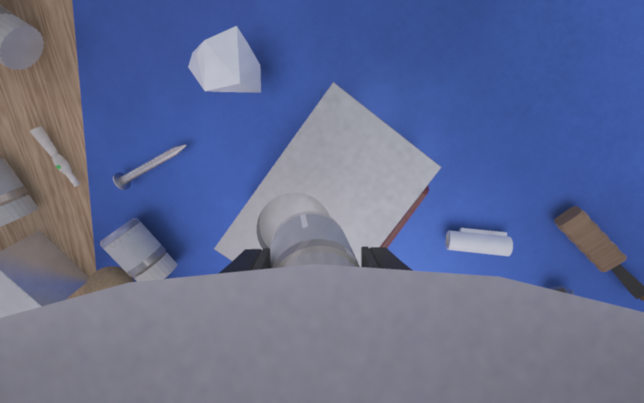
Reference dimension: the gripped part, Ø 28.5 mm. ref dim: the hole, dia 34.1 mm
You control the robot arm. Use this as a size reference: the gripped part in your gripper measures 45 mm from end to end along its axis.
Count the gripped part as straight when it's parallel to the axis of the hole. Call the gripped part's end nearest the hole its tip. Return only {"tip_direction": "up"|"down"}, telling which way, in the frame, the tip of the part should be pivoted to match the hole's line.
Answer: {"tip_direction": "down"}
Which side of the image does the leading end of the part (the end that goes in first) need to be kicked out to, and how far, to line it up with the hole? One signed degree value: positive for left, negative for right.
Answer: -4°
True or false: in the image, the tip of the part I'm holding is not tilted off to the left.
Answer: False
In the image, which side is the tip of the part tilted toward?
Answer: Left
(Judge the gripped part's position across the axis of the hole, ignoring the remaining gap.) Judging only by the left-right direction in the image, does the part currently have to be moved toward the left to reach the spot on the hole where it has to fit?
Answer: Yes
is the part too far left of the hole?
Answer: no
